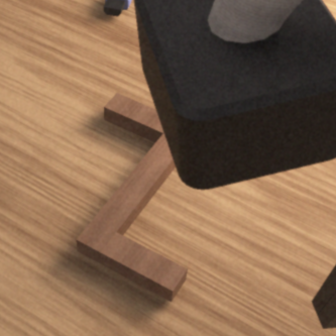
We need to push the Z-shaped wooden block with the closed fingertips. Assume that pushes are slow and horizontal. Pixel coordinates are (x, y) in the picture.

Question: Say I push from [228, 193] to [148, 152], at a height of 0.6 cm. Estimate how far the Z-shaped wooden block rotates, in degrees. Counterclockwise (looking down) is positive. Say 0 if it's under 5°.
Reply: 18
